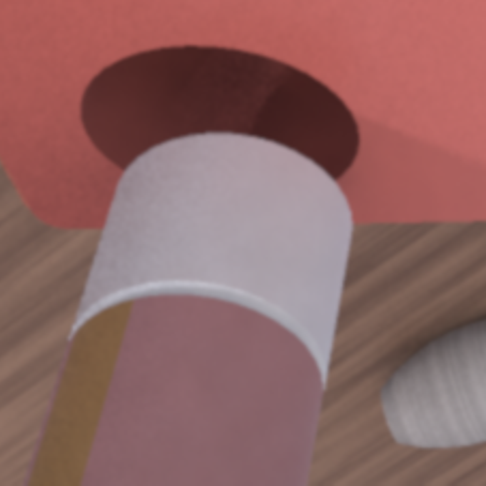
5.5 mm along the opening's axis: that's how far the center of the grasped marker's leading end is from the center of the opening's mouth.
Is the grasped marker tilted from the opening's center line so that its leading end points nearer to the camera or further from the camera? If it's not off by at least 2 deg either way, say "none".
further
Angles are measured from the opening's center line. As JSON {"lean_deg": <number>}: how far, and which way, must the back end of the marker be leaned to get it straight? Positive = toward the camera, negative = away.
{"lean_deg": -11}
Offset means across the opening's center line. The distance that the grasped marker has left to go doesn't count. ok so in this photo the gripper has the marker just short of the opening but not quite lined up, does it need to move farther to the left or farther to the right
farther to the left
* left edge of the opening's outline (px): (80, 105)
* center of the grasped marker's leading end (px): (236, 206)
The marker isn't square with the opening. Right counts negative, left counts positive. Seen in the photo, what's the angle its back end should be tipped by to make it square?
-2°
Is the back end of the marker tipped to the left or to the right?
left
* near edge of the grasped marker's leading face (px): (252, 136)
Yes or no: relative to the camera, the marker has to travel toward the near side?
Yes
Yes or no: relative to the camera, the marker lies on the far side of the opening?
Yes
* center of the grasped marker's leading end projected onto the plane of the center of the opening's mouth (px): (250, 138)
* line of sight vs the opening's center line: 57 deg
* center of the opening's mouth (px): (221, 128)
